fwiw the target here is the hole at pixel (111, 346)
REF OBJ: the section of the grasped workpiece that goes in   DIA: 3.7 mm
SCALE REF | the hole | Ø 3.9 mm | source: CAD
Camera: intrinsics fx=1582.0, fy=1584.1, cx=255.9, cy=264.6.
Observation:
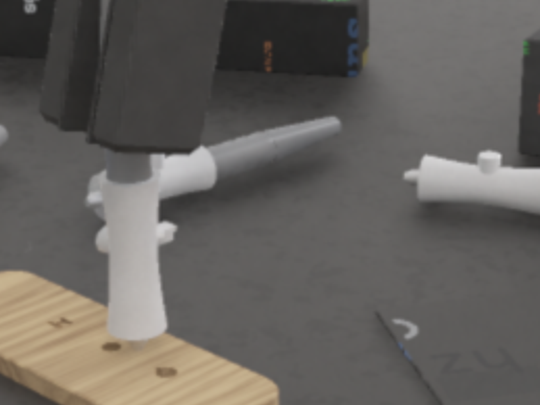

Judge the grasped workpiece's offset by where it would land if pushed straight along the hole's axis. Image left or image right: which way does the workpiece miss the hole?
Image right

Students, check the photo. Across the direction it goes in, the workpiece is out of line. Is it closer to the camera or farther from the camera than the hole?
Closer

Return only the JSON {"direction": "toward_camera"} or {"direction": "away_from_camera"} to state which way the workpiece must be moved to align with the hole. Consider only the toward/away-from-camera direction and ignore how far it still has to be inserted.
{"direction": "away_from_camera"}
